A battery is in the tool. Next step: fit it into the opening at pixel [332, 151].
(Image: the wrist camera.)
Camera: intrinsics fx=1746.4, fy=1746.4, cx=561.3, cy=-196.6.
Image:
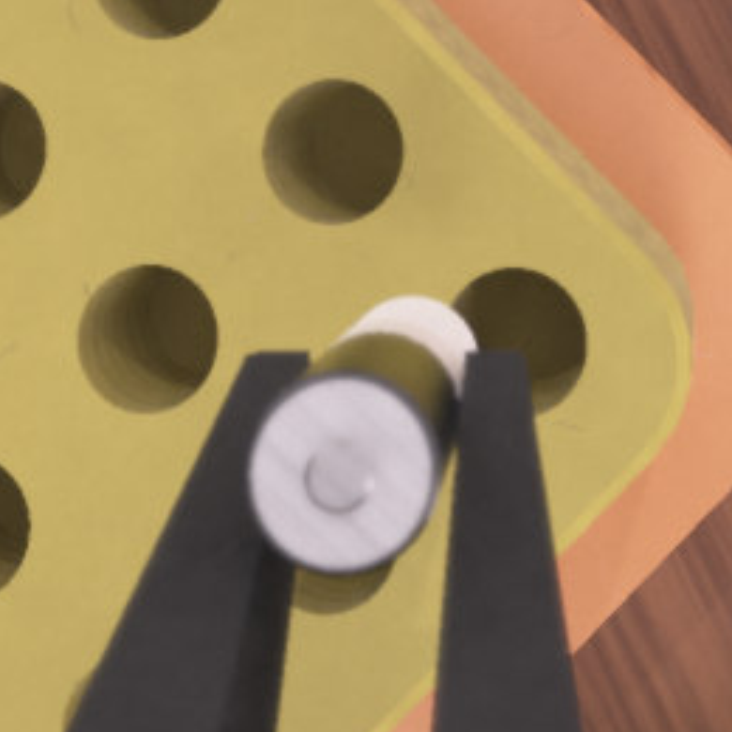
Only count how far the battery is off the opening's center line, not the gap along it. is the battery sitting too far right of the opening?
yes
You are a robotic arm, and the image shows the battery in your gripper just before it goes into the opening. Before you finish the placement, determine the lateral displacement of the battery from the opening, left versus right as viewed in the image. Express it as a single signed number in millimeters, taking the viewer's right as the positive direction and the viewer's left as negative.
+9.1 mm
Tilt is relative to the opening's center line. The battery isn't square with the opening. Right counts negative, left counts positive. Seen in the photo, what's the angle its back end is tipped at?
-5°
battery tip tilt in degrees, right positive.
-5
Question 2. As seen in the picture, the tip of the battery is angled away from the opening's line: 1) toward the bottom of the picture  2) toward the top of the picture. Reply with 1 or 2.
1
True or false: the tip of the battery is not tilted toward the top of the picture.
True
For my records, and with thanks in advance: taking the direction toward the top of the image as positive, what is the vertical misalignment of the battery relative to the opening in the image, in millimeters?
-15.8 mm
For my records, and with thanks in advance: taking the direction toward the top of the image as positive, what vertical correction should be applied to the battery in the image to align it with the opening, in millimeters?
+15.8 mm
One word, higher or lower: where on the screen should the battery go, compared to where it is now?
higher
